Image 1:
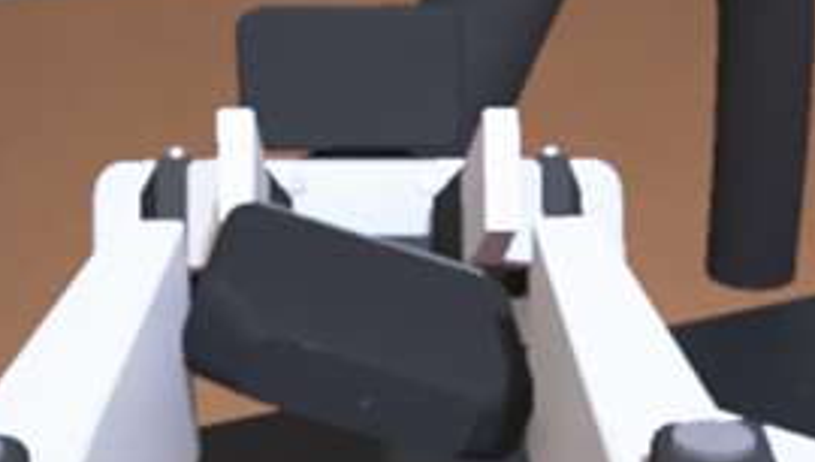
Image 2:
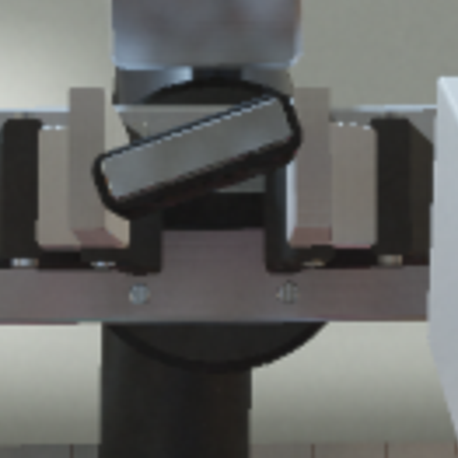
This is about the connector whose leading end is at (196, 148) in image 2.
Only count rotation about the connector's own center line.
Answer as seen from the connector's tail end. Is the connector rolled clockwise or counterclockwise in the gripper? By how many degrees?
clockwise, 19 degrees

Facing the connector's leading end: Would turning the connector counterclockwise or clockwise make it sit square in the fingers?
clockwise

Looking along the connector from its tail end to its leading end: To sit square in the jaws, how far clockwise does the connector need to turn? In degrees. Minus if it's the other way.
-19

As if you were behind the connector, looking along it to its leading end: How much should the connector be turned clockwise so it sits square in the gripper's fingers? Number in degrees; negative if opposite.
-19
